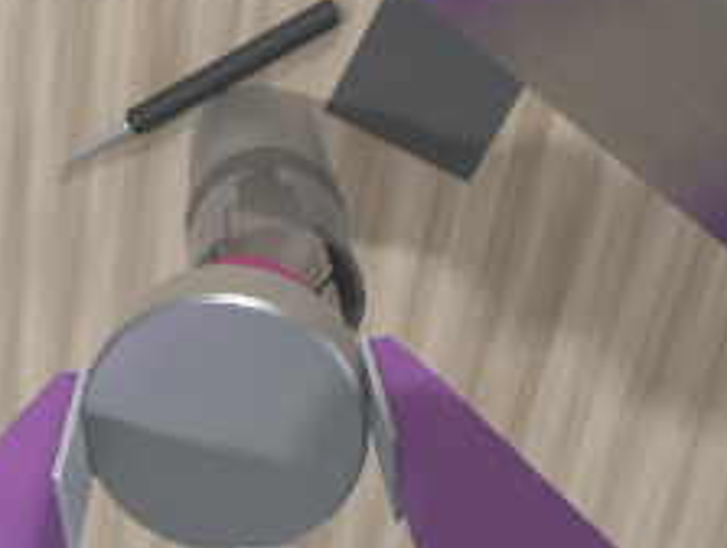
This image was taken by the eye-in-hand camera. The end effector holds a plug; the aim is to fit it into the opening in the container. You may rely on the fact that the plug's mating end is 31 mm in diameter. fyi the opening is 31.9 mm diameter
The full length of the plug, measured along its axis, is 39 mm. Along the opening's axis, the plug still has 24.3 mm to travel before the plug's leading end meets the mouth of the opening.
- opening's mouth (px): x=276, y=302
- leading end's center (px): x=245, y=330
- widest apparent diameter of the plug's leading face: 158 px
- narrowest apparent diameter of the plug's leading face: 144 px
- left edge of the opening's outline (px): x=197, y=310
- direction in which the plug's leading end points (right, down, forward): [0.10, -0.35, 0.93]
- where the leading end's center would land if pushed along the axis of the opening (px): x=242, y=283
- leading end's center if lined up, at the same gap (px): x=283, y=351
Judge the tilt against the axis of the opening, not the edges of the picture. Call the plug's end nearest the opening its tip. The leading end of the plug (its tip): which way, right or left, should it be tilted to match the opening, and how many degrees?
Left, 6°
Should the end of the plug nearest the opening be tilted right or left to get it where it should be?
left
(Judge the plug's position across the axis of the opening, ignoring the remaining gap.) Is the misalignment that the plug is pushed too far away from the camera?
No
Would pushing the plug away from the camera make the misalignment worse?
No
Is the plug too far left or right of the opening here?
left
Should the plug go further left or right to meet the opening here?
right
